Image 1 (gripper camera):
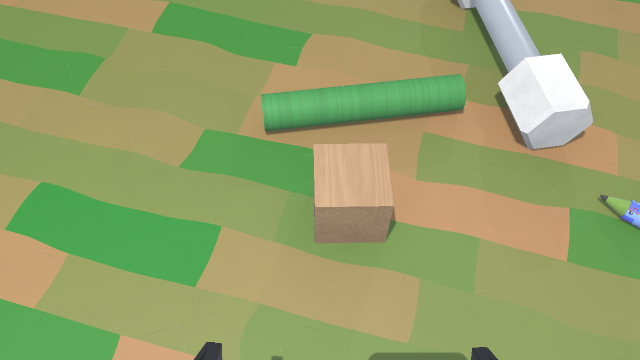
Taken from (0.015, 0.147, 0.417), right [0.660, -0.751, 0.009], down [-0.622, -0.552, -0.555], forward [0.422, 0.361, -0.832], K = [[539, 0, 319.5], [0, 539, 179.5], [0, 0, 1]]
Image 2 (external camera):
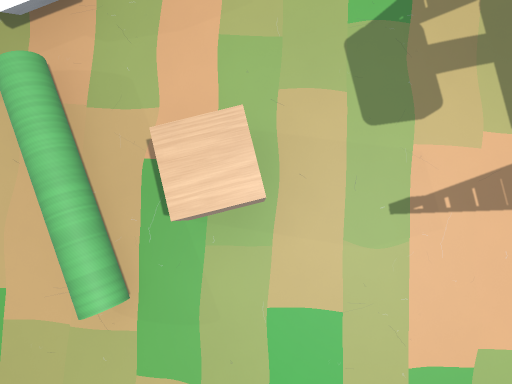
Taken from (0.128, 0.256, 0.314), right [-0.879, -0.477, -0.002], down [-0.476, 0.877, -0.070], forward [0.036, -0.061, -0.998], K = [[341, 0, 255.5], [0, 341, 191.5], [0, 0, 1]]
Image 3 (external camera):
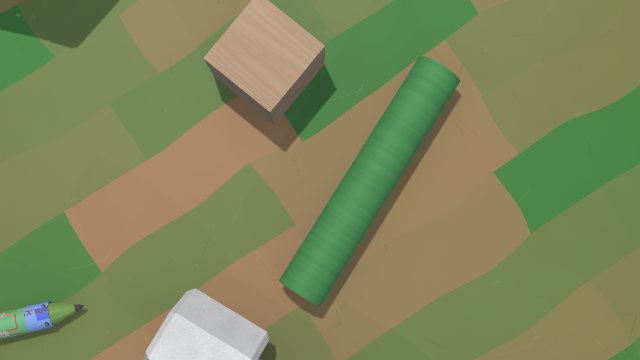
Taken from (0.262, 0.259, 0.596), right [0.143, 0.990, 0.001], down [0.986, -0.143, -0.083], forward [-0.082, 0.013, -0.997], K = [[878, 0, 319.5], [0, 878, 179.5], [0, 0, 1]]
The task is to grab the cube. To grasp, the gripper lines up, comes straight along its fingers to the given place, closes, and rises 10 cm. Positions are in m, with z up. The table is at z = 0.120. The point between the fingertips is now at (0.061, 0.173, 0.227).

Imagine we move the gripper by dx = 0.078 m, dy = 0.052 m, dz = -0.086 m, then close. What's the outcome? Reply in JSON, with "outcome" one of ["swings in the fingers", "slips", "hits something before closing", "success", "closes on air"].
{"outcome": "closes on air"}

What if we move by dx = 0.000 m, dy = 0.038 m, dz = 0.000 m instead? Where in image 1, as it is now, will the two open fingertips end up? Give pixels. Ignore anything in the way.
(152, 289) and (383, 293)

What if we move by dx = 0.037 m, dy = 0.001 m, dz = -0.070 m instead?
(296, 338) and (473, 341)

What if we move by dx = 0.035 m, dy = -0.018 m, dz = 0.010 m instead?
(330, 307) and (577, 312)

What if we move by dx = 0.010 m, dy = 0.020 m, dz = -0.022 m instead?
(214, 322) and (427, 326)

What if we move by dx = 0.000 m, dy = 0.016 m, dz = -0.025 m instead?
(203, 348) and (420, 351)

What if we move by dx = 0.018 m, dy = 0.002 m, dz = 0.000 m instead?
(254, 315) and (491, 319)
